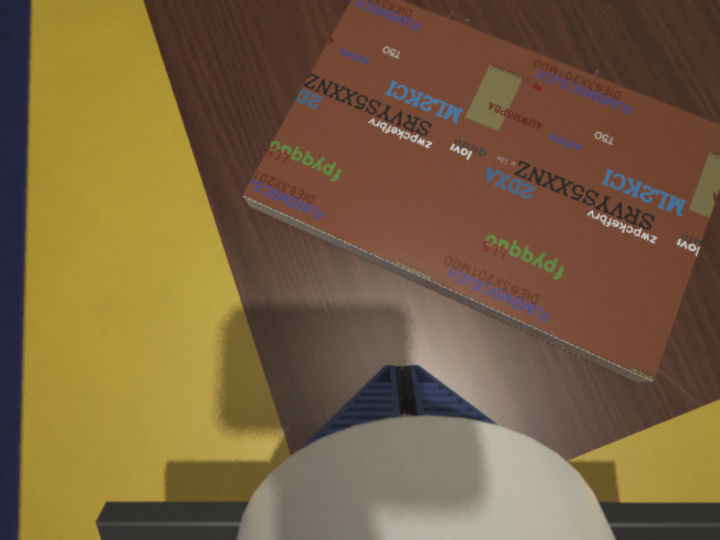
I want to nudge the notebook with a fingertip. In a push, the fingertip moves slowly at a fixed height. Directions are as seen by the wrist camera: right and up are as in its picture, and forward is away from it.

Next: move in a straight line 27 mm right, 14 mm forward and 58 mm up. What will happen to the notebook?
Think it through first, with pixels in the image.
The push goes from (401, 372) to (479, 188).
In the image, it goes mostly up.
The center of mass is at (488, 170).
The push's line passes through the center of mass.
Pushing up, through the center of mass, slides it with almost no turn.
Answer: It slides along with almost no turn.

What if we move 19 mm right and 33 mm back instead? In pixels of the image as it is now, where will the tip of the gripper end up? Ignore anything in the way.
(488, 398)

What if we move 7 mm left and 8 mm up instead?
(379, 345)
